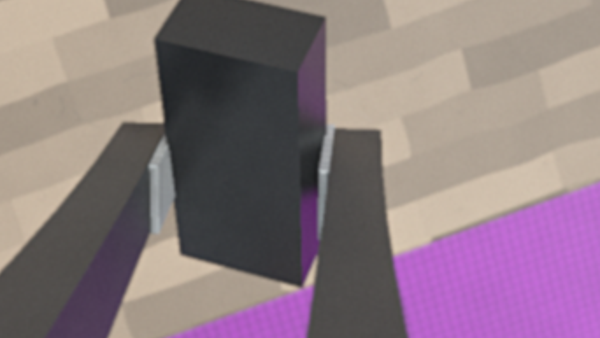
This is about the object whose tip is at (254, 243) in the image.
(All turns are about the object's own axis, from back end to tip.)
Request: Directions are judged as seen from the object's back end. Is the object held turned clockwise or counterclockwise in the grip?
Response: Clockwise
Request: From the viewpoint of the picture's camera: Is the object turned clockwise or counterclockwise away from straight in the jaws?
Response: Clockwise
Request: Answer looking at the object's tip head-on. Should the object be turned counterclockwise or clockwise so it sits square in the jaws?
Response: Clockwise
